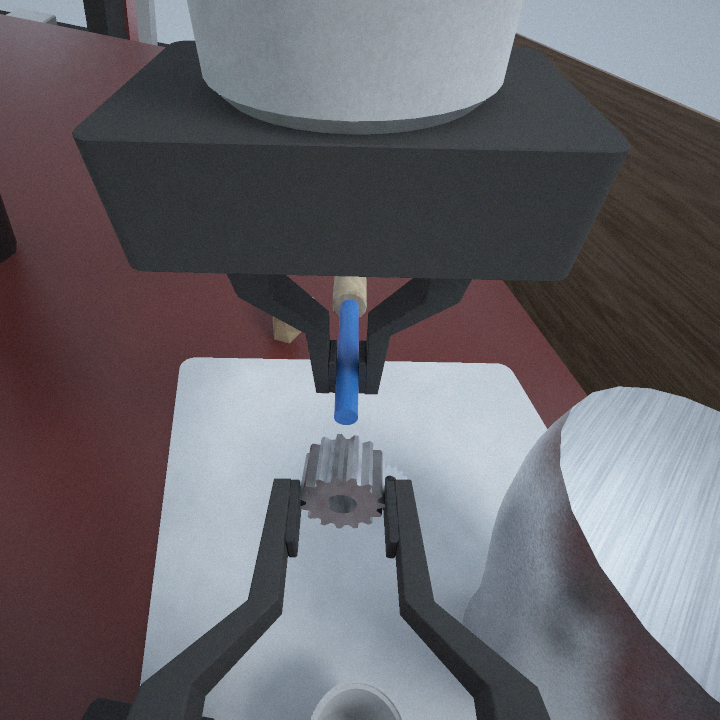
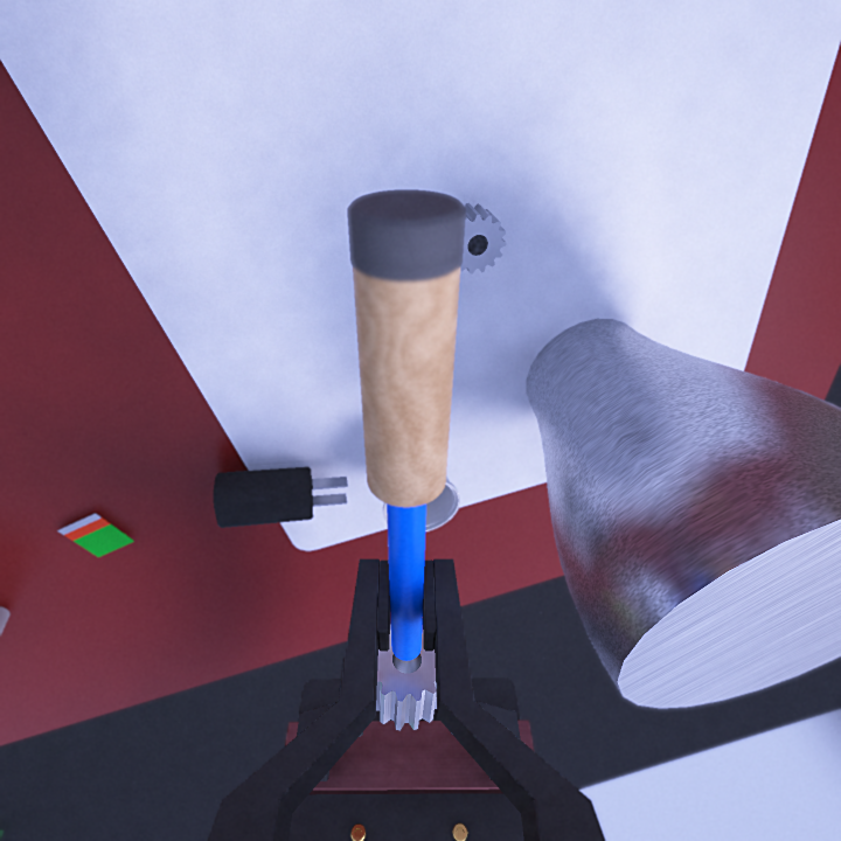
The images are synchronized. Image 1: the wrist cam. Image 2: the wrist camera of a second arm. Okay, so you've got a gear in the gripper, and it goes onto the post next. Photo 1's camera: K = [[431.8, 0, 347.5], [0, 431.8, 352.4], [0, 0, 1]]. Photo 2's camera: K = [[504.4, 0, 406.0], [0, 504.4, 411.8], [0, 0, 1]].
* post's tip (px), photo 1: (346, 417)
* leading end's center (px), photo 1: (345, 461)
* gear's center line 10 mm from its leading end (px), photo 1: (342, 490)
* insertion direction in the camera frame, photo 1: [0.02, -0.66, 0.75]
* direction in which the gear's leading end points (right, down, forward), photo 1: [0.06, -0.59, 0.80]
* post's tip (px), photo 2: (406, 645)
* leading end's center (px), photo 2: (407, 659)
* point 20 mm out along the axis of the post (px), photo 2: (406, 683)
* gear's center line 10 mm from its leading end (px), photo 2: (405, 679)
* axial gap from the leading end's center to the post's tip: 13.4 mm
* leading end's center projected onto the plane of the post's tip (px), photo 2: (407, 632)
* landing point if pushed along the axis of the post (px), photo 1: (346, 424)

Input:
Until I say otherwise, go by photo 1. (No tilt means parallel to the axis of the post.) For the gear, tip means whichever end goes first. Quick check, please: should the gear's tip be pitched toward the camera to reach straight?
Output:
Yes

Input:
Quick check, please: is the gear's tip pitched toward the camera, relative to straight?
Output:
No

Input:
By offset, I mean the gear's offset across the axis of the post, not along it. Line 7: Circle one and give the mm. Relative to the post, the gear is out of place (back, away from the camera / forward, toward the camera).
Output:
Back, away from the camera, 3.4 mm

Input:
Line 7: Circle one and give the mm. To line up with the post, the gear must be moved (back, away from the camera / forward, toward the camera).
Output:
Forward, toward the camera, 3.4 mm

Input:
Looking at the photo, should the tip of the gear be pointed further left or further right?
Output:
It should be pointed further left.
